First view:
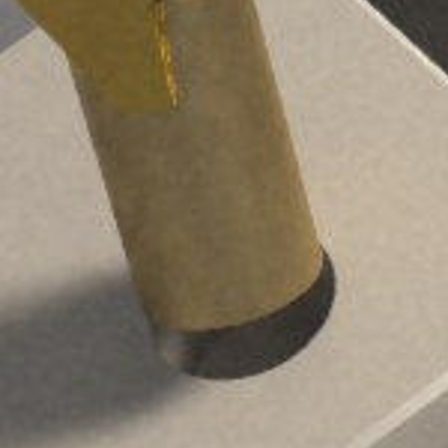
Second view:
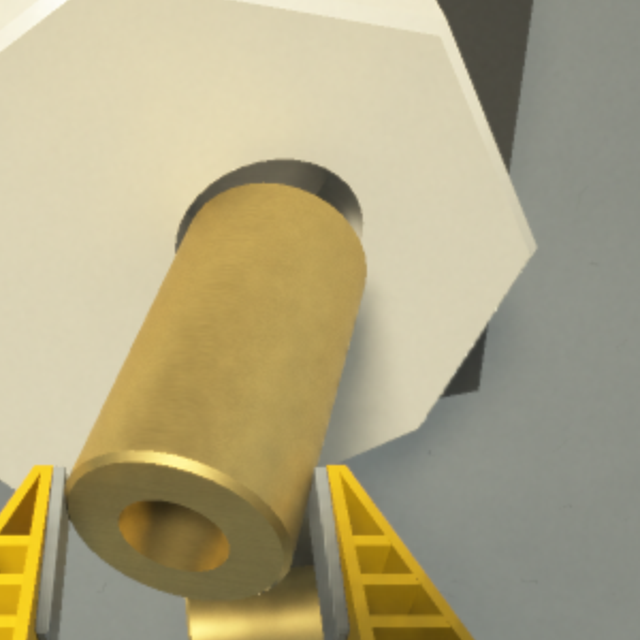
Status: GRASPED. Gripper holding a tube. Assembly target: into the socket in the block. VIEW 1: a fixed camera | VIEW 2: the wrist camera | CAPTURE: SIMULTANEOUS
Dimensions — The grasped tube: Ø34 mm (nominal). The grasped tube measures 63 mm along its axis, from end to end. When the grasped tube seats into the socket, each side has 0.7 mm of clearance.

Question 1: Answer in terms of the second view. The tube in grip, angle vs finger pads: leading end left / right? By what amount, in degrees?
right, 17°
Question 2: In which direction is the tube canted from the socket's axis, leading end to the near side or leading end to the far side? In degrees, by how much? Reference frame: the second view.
far side, 8°
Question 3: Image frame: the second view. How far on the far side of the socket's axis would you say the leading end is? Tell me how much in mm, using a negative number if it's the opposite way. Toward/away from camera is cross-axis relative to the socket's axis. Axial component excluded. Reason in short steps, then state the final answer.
The second view: leading end at (273, 266), socket at (268, 243)
The first view: leading end at (230, 278), socket at (241, 299)
Let g be the gap along the axis, d the offset away from the second view's camera, and s the offset to the right in the second view
s ≈ -0.1 mm
In the second view it looks 4.2 mm out along the axis: 0.64 g + 0.77 d = 4.2
In the first view it looks 0.0 mm across the axis (right is positive): -1.0 d - 0.09 s = 0.0
Solving: g = 6.6 mm, d = 0.0 mm
Answer: 0.0
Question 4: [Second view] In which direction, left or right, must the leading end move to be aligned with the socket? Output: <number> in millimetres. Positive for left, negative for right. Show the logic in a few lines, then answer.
Leading end at (273, 266), socket at (268, 243)
Gap along the axis ≈ 6.5 mm
Pushed straight in, it lands at (268, 243)
Its miss has a component of 0.7 px left
Scale that way ≈ 5.4 px/mm
Offset = 0.7 / 5.4 = 0.1 mm
Answer: -0.1
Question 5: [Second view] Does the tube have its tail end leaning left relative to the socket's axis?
yes
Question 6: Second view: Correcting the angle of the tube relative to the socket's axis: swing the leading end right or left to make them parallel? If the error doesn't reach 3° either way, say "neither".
left
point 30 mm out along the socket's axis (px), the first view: (192, 199)
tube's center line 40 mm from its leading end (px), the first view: (175, 83)
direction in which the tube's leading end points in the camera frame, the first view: [0.25, 0.86, 0.44]
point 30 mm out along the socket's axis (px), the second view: (295, 358)
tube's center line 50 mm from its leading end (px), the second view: (198, 469)
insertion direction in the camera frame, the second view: [-0.09, -0.81, 0.58]
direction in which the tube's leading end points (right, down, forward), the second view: [0.29, -0.76, 0.58]
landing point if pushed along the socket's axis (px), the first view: (241, 299)
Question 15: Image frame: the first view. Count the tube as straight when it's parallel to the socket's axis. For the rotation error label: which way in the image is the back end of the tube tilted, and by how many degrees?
Right, 9°
